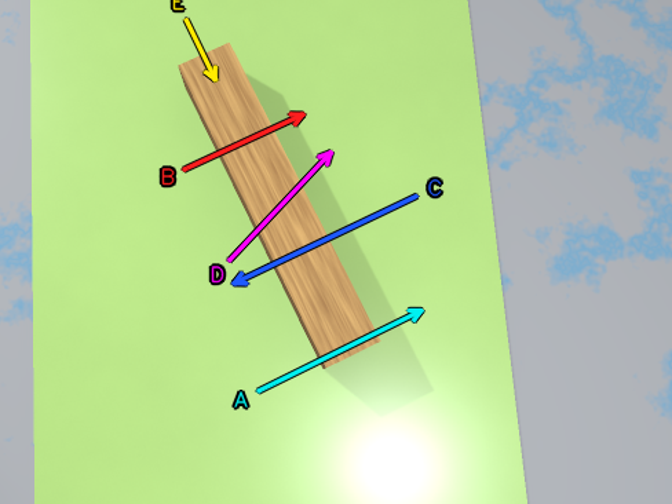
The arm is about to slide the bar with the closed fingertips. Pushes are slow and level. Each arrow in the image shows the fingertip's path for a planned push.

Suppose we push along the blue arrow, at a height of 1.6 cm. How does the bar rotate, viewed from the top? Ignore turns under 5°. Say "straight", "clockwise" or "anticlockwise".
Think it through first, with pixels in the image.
The push goes from (416, 196) to (234, 283).
In the image, it goes mostly left.
The center of mass is at (276, 205).
The push's line passes below the center of mass.
Pushing left, below the center of mass, turns it clockwise.
Answer: clockwise
